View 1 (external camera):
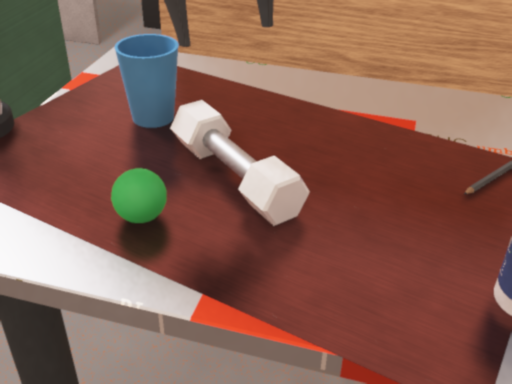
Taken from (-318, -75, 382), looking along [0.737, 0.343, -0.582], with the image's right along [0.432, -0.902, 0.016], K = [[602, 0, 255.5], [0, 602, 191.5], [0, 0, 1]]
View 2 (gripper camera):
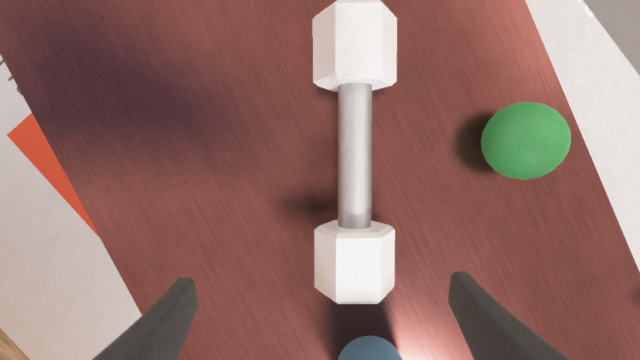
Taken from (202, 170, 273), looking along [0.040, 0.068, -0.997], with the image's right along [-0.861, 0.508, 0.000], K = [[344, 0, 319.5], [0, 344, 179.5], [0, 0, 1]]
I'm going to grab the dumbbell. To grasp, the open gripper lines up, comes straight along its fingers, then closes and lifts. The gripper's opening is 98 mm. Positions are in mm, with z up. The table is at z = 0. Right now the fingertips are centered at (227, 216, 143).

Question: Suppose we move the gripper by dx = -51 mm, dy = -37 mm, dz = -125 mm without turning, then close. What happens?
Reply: It's held firmly, and lifts cleanly.
